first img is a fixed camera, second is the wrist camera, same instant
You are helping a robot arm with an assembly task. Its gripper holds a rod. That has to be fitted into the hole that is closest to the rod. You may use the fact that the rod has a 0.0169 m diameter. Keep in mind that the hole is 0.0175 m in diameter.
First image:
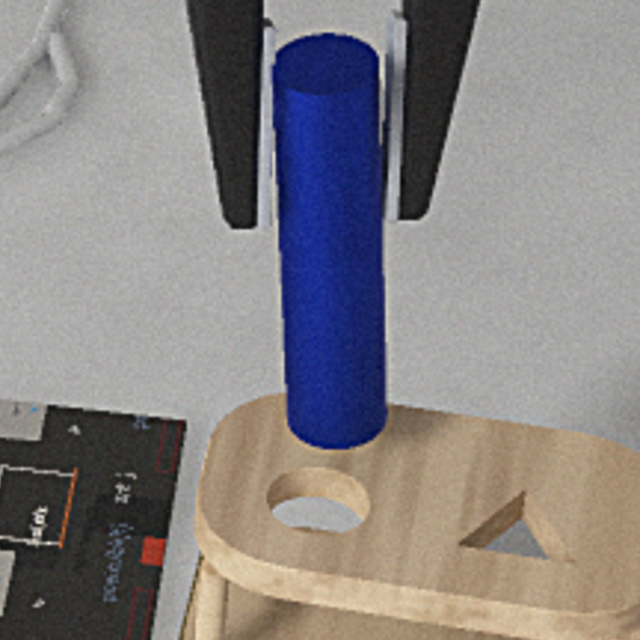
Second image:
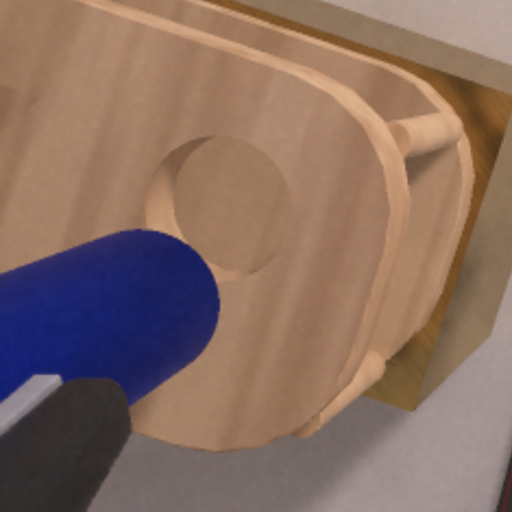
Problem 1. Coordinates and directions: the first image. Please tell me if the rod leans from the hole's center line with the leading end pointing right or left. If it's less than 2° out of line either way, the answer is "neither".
Right

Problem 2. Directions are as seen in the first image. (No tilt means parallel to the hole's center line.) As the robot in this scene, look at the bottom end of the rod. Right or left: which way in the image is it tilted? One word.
right

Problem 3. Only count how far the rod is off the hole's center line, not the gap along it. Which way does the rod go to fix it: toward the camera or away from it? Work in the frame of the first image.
Toward the camera, 10 mm.

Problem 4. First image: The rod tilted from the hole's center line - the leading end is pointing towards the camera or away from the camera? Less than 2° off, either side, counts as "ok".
ok
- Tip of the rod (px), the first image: (337, 417)
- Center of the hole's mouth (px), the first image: (318, 500)
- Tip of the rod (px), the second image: (139, 305)
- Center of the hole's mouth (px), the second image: (218, 209)
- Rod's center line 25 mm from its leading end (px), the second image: (25, 365)
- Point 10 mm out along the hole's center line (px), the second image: (176, 221)
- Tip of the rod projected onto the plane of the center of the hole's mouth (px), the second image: (185, 286)
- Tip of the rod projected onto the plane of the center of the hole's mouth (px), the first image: (331, 463)

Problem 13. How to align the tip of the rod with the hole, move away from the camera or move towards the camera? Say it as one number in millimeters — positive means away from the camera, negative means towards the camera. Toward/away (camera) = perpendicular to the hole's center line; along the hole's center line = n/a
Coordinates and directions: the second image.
-7

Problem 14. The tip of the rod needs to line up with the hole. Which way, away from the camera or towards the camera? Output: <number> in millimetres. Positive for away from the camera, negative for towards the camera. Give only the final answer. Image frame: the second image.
-7
